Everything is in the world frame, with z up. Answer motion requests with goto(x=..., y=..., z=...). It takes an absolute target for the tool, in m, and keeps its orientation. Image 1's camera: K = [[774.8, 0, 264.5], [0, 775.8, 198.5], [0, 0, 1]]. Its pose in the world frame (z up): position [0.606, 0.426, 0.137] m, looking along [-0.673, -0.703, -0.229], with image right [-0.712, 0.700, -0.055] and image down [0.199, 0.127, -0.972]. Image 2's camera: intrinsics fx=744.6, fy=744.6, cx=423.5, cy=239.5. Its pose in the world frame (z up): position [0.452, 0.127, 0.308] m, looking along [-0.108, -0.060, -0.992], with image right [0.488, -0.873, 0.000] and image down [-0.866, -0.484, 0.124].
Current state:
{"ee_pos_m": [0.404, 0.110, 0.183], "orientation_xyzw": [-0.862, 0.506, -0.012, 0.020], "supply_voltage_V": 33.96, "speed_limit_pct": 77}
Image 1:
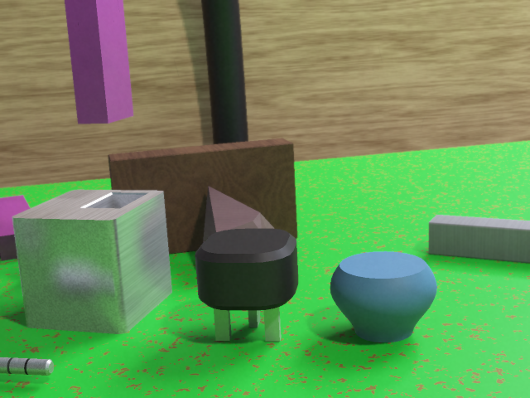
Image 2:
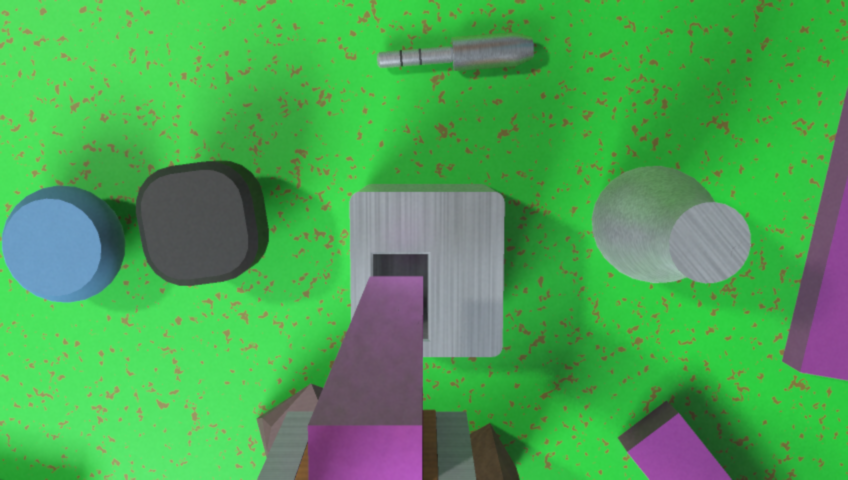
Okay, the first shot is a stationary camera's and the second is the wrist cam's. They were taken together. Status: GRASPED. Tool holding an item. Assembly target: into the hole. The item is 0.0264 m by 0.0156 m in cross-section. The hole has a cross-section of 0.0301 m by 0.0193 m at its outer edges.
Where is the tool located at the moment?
[0.404, 0.110, 0.183]

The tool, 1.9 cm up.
goto(x=0.404, y=0.110, z=0.202)

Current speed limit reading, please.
77%
